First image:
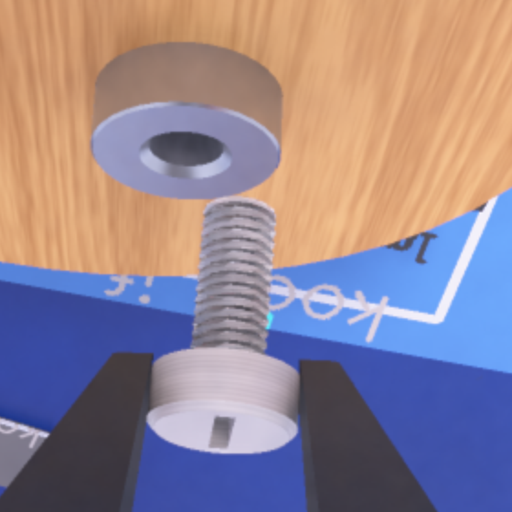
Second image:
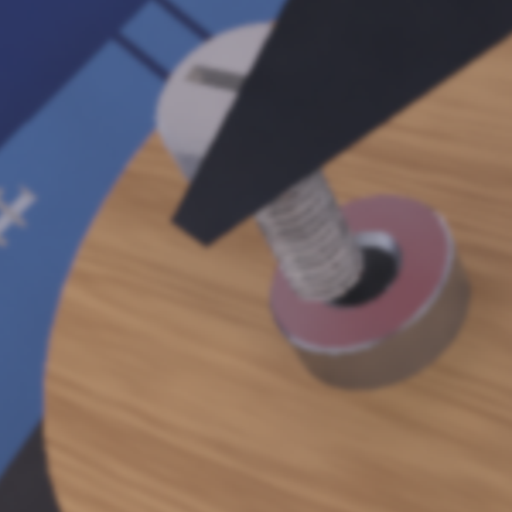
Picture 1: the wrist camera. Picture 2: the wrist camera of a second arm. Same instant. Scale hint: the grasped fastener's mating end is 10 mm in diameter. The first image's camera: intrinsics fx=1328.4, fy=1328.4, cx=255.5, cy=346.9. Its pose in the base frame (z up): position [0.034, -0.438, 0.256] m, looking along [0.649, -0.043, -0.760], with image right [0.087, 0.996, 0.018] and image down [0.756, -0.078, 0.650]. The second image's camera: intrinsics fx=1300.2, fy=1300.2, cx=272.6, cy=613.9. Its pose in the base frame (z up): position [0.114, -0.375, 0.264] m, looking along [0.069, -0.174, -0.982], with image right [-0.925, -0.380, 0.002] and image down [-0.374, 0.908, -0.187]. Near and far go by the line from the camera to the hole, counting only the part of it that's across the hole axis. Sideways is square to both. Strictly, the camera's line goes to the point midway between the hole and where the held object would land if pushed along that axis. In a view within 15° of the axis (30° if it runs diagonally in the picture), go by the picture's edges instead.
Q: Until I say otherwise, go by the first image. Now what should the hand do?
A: Tilt the grasped fastener's tail end 2 degrees to the right, pivoting on its tip. Shift the grasped fastener 8 mm to the left and 5 mm further from the camera. Then slide it straight in.
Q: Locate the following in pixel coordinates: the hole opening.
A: [185, 155]
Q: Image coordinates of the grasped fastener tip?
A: [240, 212]
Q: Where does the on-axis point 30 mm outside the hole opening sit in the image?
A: [174, 355]
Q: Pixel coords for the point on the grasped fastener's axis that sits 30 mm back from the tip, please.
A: [222, 424]
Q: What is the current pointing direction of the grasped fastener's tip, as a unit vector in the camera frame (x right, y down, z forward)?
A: [0.07, -0.93, 0.37]
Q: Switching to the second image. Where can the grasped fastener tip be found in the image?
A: [327, 272]
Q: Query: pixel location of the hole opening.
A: [357, 269]
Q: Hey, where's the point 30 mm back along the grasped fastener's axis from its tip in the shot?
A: [234, 89]
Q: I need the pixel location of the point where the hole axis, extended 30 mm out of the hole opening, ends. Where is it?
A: [272, 109]
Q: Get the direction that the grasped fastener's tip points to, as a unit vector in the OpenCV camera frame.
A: [0.37, 0.45, 0.81]
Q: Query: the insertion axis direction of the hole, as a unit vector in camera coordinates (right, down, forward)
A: [0.39, 0.42, 0.82]
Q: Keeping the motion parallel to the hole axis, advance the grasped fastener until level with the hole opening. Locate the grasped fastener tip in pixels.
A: [355, 322]
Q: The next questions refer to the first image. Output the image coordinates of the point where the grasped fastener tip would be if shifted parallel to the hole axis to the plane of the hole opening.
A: [242, 142]
